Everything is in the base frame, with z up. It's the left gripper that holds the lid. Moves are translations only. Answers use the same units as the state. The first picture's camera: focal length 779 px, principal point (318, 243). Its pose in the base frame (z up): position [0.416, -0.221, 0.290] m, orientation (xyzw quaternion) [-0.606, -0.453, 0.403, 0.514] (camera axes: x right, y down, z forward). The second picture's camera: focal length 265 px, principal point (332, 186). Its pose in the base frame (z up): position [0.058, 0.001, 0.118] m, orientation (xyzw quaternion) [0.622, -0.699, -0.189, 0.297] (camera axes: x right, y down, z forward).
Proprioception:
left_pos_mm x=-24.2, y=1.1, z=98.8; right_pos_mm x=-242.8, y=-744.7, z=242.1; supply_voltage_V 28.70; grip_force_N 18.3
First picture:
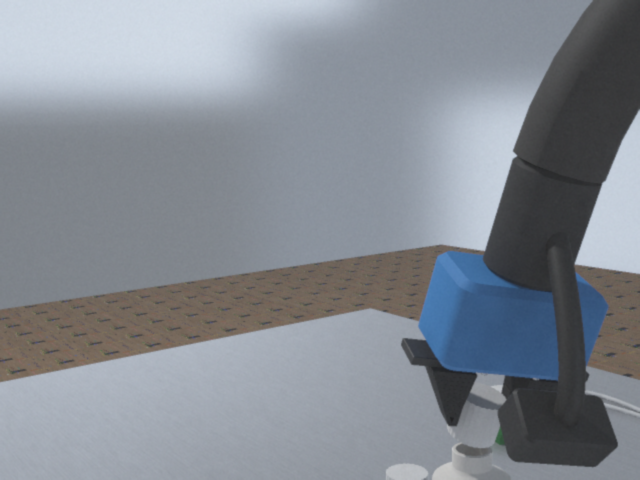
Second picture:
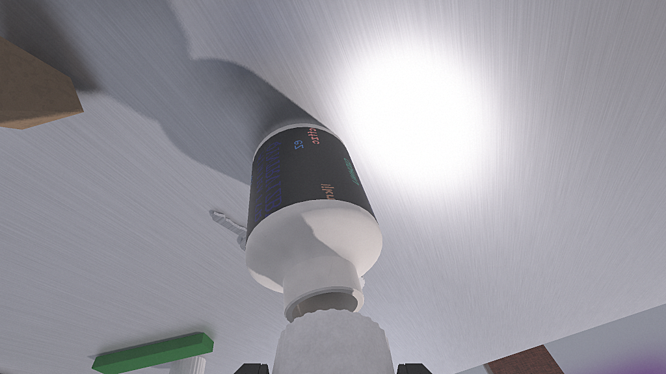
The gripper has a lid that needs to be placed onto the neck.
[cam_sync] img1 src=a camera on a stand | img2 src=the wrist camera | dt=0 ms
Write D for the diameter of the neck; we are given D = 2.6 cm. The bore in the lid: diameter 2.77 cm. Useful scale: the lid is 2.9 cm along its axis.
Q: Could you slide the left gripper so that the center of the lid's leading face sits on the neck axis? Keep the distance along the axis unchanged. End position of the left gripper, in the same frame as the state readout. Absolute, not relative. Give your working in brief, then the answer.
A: Now at x=-24.2, y=1.1, z=98.8
Move by x=1.1, y=0.5, z=0.0
x: -24.2 + 1.1 = -23.1
y: 1.1 + 0.5 = 1.6
z: 98.8 + 0.0 = 98.8
Final answer: x=-23.1, y=1.6, z=98.8
